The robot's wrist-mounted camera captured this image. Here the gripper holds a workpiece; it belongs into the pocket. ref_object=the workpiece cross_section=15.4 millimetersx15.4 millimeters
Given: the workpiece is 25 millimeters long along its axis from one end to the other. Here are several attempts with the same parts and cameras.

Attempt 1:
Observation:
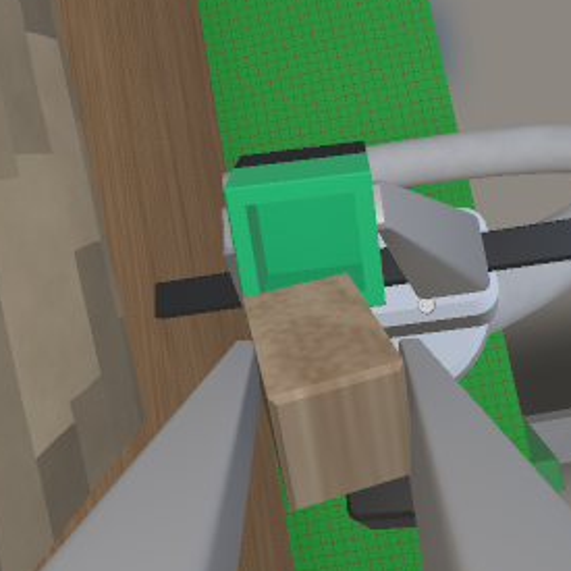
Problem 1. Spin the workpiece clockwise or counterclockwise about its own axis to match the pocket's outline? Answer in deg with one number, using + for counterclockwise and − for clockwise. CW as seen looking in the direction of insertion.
-1
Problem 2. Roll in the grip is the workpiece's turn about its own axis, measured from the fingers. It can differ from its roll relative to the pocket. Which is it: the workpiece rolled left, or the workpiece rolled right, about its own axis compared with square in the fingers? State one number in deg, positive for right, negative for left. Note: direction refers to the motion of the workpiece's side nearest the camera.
-8
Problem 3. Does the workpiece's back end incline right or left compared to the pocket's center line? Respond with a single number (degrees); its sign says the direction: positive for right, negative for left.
+14
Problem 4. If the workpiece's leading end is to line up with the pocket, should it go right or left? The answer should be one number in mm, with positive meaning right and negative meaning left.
0
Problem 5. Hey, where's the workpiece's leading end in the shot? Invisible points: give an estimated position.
(302, 329)
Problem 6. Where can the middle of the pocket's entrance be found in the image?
(306, 249)

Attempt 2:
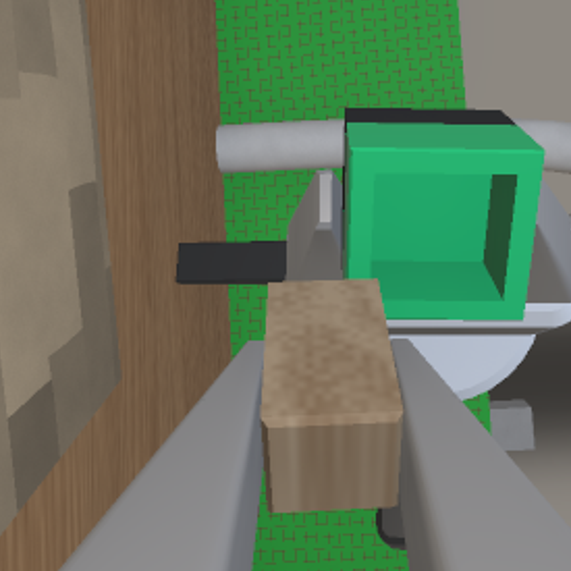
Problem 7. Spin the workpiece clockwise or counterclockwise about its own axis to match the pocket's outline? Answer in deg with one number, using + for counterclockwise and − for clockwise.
-1
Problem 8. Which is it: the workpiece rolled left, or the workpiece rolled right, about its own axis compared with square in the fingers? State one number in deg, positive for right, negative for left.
0
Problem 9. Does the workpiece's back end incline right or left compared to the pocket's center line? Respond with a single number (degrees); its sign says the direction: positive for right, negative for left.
+1
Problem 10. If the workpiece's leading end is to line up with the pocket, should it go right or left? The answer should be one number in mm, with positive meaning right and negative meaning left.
+19
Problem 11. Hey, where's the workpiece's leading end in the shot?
(323, 320)
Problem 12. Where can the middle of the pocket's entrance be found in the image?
(441, 239)

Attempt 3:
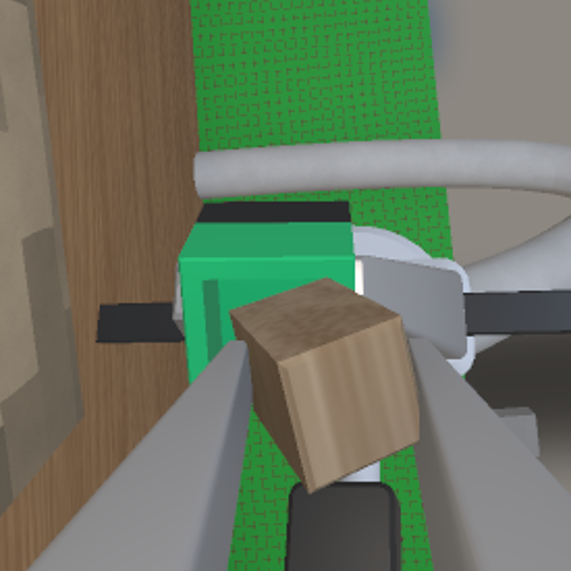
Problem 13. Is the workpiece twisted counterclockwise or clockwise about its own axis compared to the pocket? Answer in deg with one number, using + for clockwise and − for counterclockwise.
-10
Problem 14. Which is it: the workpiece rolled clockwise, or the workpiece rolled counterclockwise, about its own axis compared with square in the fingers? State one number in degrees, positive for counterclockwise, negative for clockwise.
+13
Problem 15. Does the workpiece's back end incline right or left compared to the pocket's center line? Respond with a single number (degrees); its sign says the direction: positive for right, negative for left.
+19
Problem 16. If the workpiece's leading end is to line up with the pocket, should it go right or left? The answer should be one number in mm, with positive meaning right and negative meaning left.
-3
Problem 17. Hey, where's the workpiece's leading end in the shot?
(289, 341)
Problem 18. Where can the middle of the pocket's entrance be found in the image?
(269, 335)

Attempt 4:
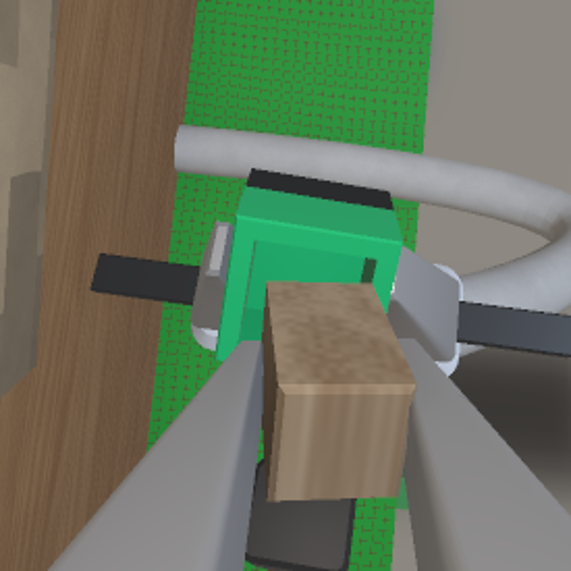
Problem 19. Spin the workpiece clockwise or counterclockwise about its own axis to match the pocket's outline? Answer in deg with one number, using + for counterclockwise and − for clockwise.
-4
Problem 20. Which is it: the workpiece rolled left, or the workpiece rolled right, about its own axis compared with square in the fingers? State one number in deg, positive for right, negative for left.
+6
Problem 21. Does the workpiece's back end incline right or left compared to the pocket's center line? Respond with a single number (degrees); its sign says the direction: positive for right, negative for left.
+8
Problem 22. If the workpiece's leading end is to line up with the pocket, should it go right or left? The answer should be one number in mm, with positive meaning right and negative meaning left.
-1
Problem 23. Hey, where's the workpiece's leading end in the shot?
(314, 327)
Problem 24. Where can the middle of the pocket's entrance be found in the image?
(305, 304)

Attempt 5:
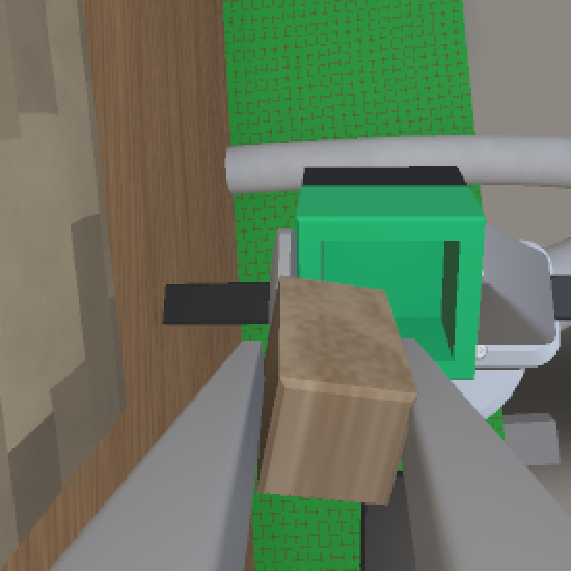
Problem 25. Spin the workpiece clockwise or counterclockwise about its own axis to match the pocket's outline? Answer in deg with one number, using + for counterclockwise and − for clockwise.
+11
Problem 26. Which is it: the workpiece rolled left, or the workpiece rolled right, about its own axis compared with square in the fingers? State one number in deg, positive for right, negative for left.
+11
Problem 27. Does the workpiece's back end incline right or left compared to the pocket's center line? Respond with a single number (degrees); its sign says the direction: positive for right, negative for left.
+5
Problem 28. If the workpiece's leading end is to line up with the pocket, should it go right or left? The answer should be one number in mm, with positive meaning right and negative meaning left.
+10
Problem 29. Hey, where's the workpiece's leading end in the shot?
(322, 326)
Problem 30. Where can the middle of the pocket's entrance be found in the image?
(388, 303)

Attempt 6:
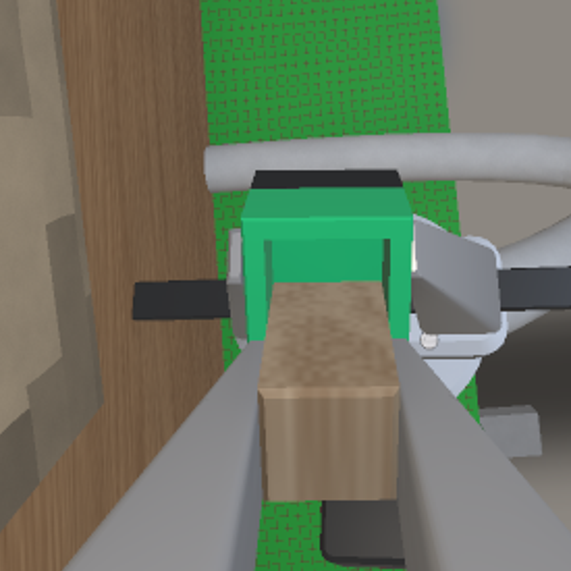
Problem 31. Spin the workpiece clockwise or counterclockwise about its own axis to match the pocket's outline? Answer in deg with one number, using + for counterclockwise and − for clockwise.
0
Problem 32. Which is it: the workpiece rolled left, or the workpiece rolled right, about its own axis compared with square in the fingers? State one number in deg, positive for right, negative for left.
0
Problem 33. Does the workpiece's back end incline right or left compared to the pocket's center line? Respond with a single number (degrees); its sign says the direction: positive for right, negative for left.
0
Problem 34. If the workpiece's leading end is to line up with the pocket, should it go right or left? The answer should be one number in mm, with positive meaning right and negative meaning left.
0
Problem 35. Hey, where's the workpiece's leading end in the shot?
(328, 326)
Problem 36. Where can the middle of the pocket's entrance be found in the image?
(327, 295)

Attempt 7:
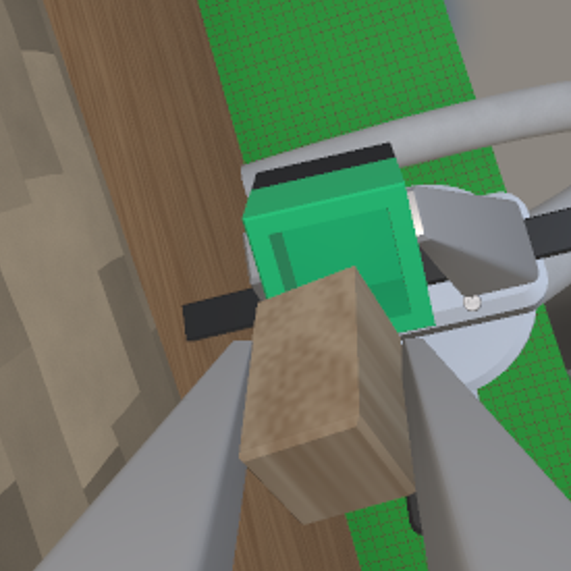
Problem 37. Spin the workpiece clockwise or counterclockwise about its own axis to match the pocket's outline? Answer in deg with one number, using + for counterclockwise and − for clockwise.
-14
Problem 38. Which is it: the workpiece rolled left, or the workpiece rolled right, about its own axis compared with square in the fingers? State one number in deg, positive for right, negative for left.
-27
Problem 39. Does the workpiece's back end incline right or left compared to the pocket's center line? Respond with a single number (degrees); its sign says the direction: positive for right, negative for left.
-2
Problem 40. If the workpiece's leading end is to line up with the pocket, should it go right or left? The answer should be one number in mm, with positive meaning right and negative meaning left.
+2
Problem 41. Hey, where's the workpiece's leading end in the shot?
(330, 316)
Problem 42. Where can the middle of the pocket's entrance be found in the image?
(341, 274)

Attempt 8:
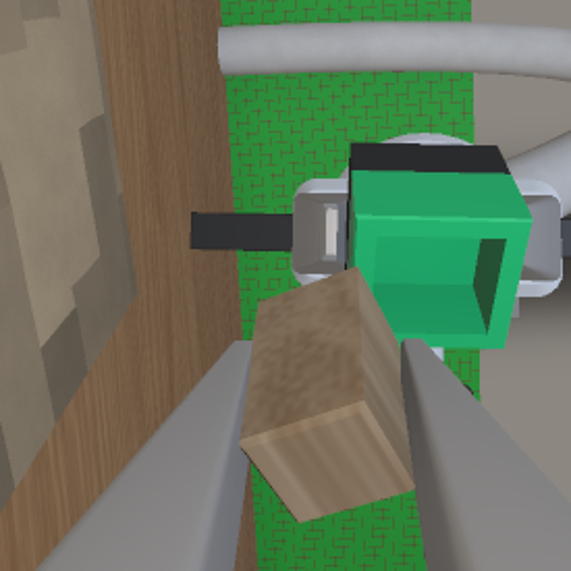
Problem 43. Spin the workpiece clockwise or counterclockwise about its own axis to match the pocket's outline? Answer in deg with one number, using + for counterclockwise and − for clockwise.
-26
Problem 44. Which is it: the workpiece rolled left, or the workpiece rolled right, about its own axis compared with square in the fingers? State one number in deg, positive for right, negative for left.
-24
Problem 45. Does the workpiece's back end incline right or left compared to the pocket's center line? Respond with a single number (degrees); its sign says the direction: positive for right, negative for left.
0
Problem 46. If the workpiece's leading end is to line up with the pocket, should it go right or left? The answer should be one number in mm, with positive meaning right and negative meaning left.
+16
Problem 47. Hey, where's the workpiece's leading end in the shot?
(330, 319)
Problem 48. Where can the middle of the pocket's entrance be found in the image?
(434, 288)
